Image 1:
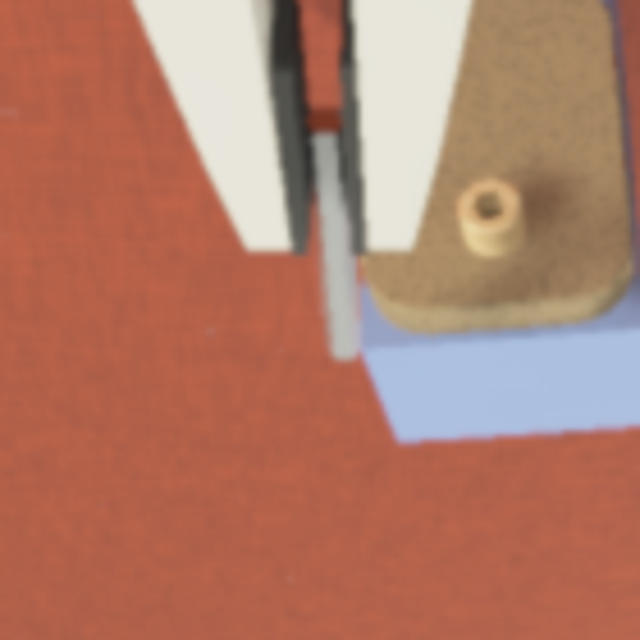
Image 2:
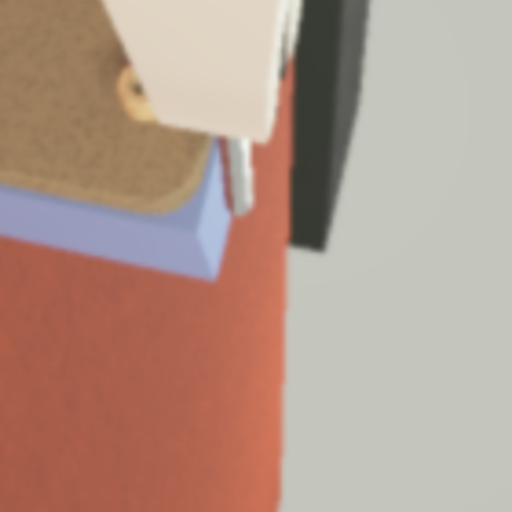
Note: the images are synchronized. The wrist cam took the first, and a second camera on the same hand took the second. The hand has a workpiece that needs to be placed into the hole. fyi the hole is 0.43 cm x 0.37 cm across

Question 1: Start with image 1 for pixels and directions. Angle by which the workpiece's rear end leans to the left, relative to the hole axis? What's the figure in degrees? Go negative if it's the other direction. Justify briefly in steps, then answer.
Leading end at (344, 347)
30 mm back along its center line: (331, 199)
If it were straight, that would be at (282, 200)
The difference has a component of 48.0 px to the right
At about 10.93 px/mm, that's 48.0 / 10.93 = 4.4 mm
Its rear end leans asin(4.4 / 30) = 8° that way, so its leading end points to the left
=> -8
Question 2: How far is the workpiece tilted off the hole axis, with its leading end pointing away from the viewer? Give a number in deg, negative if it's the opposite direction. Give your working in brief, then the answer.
Leading end at (344, 347)
30 mm back along its center line: (331, 199)
If it were straight, that would be at (282, 200)
The difference has a component of 10.7 px toward the viewer
At about 9.04 px/mm, that's 10.7 / 9.04 = 1.2 mm
Its rear end leans asin(1.2 / 30) = 2° that way, so its leading end points away from the viewer
=> 2
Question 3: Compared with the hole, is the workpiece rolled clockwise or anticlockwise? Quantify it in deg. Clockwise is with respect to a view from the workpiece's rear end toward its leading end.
Can't tell exactly from this view: somewhere between 4° clockwise and 30° anticlockwise. I'd look again from closer, or from another side.
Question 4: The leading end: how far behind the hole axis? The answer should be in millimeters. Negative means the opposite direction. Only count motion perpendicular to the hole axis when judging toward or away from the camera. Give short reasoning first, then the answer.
Image 1: leading end at (344, 347), hole at (489, 204)
Image 2: leading end at (238, 205), hole at (140, 83)
Let g be the gap along the axis, d the offset away from image 1's camera, and s the offset to the right in image 1
s ≈ -20.0 mm
In image 1 it looks -11.9 mm out along the axis: 0.54 g + 0.84 d + 0.09 s = -11.9
In image 2 it looks 6.7 mm across the axis (right is positive): -0.95 d + 0.32 s = 6.7
Solving: g = 2.7 mm, d = -13.8 mm
=> -13.8
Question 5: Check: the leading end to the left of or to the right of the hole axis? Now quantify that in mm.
left, 20.0 mm
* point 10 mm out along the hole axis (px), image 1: (479, 156)
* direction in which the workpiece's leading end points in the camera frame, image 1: [0.00, 0.52, 0.86]
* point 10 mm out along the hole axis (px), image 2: (130, 53)
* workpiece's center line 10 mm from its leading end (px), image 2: (235, 169)
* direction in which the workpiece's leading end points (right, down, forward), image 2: [0.00, 0.52, 0.86]
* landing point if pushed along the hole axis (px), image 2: (239, 211)
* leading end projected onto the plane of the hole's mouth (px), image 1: (349, 358)
